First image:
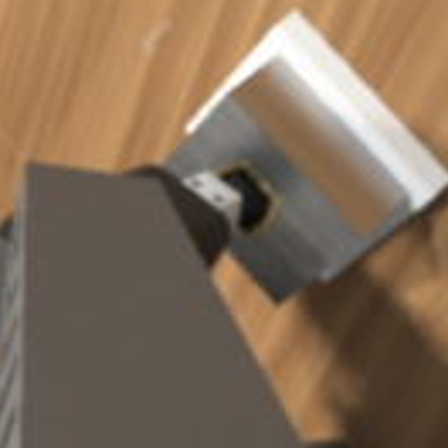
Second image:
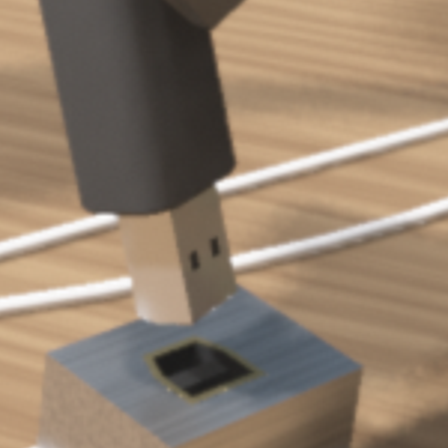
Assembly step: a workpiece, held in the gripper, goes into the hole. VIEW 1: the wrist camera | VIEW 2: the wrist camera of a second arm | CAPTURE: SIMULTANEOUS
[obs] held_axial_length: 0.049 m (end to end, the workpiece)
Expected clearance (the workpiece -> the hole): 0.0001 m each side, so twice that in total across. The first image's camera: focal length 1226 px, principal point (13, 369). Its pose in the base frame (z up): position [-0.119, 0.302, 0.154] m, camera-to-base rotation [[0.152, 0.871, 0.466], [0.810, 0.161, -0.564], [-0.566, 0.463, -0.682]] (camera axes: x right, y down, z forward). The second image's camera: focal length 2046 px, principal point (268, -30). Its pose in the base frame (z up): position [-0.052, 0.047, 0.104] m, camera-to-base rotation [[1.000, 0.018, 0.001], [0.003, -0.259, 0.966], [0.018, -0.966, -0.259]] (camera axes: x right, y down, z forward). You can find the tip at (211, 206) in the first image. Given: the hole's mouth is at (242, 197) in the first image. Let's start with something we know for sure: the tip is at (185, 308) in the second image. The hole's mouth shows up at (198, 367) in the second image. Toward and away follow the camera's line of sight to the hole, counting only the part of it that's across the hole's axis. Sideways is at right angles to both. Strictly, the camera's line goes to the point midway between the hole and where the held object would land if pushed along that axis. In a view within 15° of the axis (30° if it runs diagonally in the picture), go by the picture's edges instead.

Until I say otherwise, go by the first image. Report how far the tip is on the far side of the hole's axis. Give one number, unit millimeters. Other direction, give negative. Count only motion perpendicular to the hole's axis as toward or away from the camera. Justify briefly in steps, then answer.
The first image: tip at (211, 206), hole at (242, 197)
The second image: tip at (185, 308), hole at (198, 367)
Let g be the gap along the axis, d the offset away from the first image's camera, and s the offset downward in the first image
s ≈ -1.8 mm
In the first image it looks 3.7 mm out along the axis: 0.68 g + 0.74 d + 0.01 s = 3.7
In the second image it looks 5.4 mm out along the axis: 0.85 g - 0.4 d + 0.36 s = 5.4
Solving: g = 6.6 mm, d = -1.1 mm
Answer: -1.1
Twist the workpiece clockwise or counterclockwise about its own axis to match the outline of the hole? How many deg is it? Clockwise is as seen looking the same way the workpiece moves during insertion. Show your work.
Across its tip, its midline runs from (186, 188) to (235, 224)
Matched to the hole, that would run from (191, 182) to (230, 230)
So it's rolled about 15° counterclockwise
Answer: clockwise, 15°
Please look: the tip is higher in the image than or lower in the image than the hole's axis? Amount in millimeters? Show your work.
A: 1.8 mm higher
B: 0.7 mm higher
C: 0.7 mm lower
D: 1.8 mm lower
Tip at (211, 206), hole at (242, 197)
Gap along the axis ≈ 6.6 mm
Pushed straight in, it lands at (238, 183)
Its miss has a component of 13.5 px up in the image
Scale that way ≈ 7.56 px/mm
Offset = 13.5 / 7.56 = 1.8 mm
Answer: A
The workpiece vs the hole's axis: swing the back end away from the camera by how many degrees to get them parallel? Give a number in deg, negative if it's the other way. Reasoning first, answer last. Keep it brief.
Tip at (211, 206)
10 mm back along its center line: (178, 221)
If it were straight, that would be at (167, 243)
The difference has a component of 18.7 px closer to the camera
At about 5.71 px/mm, that's 18.7 / 5.71 = 3.3 mm
Its back end leans asin(3.3 / 10) = 19° that way, so its tip points farther from the camera
Answer: 19
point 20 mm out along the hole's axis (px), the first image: (157, 271)
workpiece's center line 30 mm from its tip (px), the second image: (124, 8)
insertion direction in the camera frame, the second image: [-0.12, 0.93, 0.36]
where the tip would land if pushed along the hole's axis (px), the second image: (177, 367)
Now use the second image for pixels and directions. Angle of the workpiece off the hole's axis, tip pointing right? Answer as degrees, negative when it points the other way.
18
